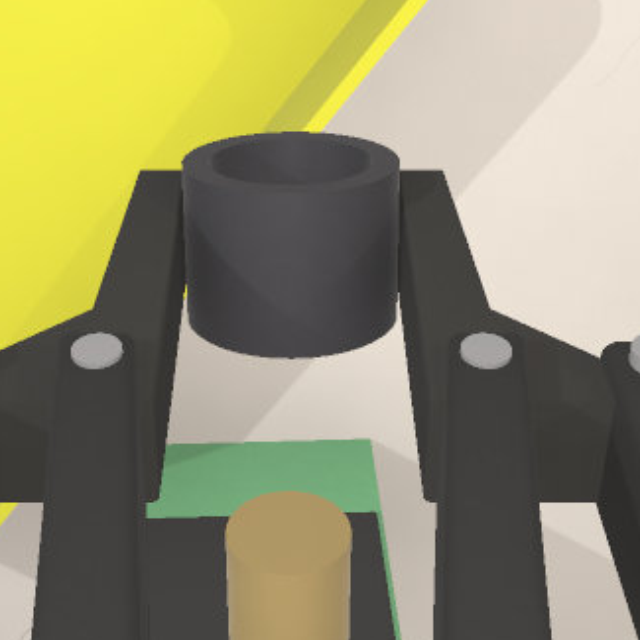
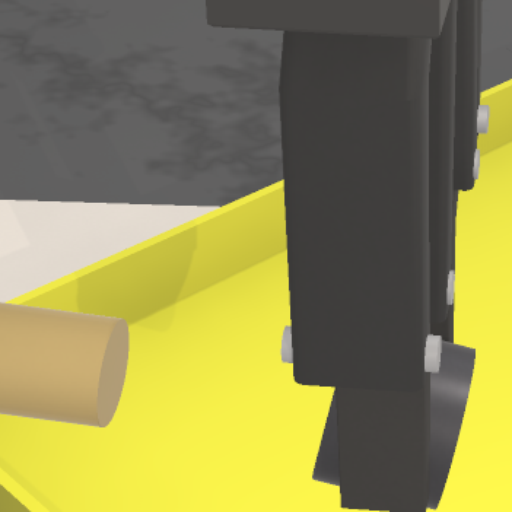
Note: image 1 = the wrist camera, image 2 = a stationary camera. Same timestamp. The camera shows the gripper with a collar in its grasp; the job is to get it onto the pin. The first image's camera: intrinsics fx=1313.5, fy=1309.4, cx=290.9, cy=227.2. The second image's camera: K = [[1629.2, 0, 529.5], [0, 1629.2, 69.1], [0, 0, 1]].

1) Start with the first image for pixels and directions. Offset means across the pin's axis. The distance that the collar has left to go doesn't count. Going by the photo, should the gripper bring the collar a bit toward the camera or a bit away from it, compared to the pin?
A bit away from the camera, 1.2 mm.
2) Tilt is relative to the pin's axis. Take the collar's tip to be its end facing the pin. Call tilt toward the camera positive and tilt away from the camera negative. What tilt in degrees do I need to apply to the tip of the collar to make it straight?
-8°
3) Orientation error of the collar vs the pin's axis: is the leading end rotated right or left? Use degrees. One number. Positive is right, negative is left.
0
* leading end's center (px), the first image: (292, 315)
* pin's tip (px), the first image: (288, 531)
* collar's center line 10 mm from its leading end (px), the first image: (291, 234)
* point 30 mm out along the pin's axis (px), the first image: (287, 333)
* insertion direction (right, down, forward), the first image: [0.00, 0.89, 0.46]
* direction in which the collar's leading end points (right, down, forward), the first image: [0.01, 0.94, 0.33]
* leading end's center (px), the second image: (333, 397)
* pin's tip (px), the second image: (113, 372)
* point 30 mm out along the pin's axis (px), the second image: (311, 399)
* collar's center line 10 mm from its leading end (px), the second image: (398, 414)
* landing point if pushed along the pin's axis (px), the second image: (112, 368)
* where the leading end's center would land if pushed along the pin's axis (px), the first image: (293, 537)
